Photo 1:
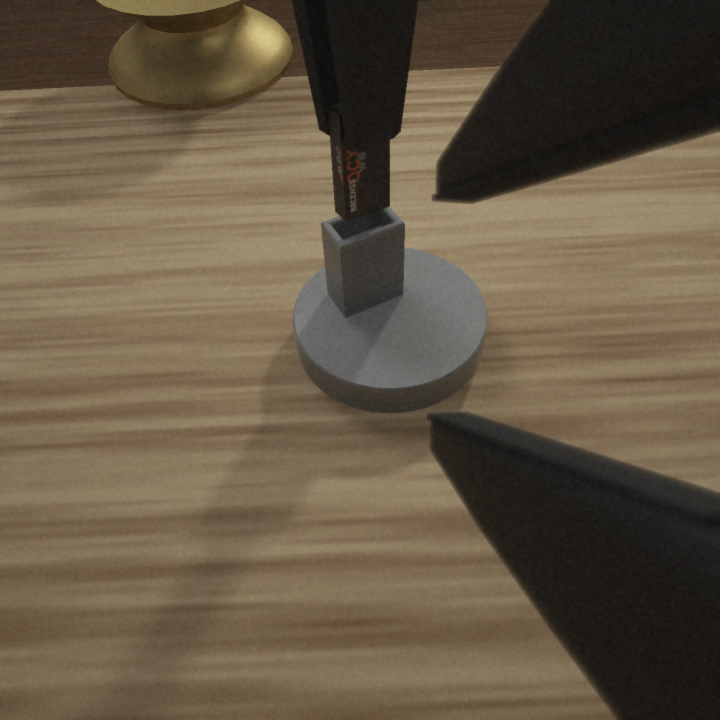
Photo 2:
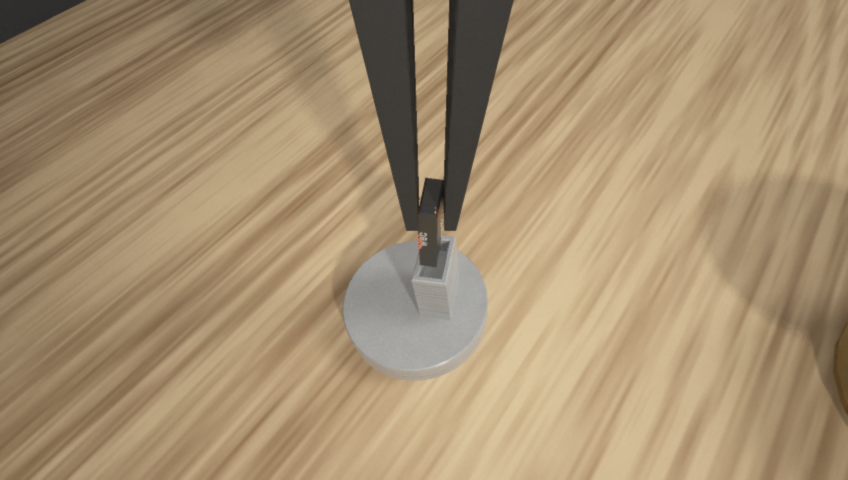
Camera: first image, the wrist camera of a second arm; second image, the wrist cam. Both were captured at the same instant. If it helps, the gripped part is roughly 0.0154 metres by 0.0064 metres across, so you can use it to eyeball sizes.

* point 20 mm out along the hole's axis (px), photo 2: (429, 226)
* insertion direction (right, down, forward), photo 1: [0.03, 0.63, 0.78]
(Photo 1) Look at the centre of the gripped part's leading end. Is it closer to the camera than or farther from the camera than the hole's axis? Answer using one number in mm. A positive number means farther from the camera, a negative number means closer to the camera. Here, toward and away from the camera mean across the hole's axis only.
-0.8
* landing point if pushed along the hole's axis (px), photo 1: (363, 223)
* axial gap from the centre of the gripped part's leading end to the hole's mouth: 4.9 mm
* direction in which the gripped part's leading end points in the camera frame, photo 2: [0.00, 0.52, 0.86]
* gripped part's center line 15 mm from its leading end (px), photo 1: (361, 165)
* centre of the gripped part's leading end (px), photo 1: (362, 211)
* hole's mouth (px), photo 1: (362, 222)
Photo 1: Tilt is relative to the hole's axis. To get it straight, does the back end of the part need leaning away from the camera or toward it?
Toward the camera
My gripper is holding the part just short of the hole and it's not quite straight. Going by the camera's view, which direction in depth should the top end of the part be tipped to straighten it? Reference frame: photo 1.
Toward the camera
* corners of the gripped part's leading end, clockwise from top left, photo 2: (427, 233), (440, 235), (434, 266), (421, 264)
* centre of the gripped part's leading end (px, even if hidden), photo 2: (431, 249)
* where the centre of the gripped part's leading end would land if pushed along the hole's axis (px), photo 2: (432, 256)
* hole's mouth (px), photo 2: (434, 257)
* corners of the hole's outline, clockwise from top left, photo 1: (330, 223), (381, 205), (394, 220), (343, 239)
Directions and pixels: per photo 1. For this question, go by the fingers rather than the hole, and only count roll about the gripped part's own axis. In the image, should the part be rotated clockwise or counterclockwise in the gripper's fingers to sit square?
counterclockwise
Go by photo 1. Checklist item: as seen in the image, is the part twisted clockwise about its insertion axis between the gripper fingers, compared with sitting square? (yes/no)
Yes
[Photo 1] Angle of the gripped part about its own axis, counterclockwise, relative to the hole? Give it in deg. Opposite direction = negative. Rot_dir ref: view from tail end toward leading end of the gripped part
2
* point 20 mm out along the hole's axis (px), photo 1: (360, 167)
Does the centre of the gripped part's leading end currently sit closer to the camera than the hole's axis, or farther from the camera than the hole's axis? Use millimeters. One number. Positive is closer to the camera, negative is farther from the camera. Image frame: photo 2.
-0.5
